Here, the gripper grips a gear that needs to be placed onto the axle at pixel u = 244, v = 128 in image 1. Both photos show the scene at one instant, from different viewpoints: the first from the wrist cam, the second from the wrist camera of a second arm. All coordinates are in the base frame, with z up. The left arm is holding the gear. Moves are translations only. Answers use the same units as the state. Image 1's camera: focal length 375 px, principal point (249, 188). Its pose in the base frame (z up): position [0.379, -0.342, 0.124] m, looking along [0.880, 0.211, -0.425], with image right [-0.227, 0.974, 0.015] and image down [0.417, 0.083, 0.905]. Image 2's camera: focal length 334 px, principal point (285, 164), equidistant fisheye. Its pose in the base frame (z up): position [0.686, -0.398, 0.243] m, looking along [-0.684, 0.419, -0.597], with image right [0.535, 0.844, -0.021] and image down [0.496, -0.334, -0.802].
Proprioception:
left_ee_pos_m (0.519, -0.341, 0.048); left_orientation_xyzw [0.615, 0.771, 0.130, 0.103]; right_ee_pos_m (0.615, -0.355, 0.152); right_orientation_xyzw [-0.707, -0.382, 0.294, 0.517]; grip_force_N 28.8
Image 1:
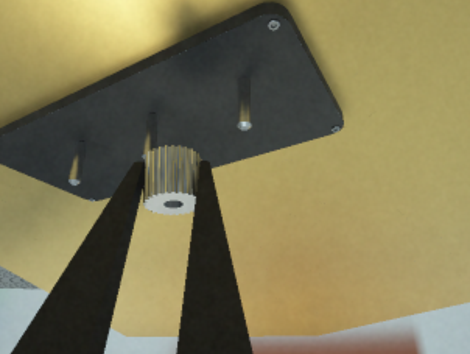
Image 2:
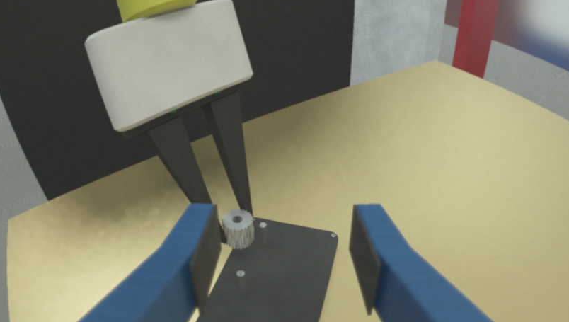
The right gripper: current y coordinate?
-0.355 m
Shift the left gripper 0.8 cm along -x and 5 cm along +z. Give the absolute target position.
(0.511, -0.341, 0.098)
